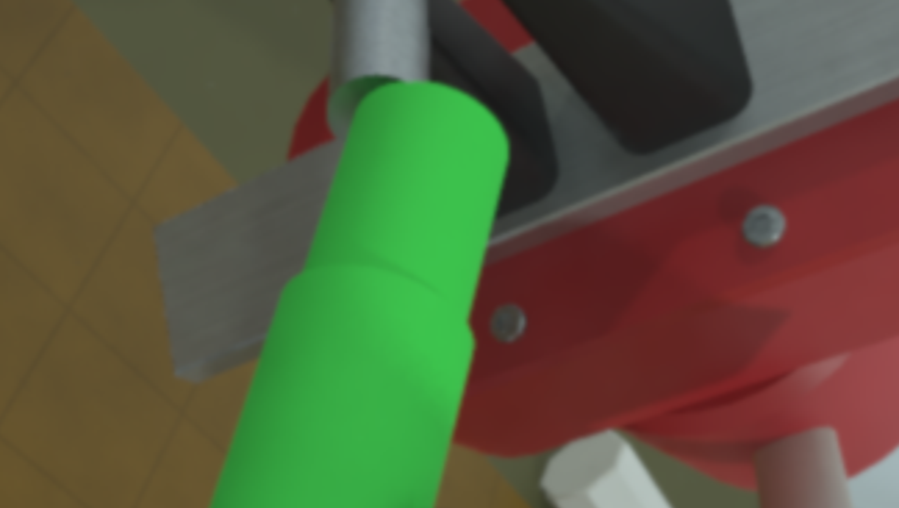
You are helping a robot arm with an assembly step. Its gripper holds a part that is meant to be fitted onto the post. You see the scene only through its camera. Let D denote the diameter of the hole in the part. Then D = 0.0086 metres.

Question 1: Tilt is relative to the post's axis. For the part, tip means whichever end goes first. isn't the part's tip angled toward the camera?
yes

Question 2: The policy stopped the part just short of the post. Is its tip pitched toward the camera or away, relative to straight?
Its tip is pitched toward the camera.

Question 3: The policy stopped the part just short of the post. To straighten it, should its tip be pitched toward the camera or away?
Its tip should be pitched away from the camera.

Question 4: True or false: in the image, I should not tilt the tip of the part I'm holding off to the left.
False

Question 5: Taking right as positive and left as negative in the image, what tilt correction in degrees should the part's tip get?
-13°

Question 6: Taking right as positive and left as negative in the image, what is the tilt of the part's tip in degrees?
13°

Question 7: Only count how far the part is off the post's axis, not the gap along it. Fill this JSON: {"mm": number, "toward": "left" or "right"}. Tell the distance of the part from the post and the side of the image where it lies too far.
{"mm": 4, "toward": "right"}

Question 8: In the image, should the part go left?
Yes

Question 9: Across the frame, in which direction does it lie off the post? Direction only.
right
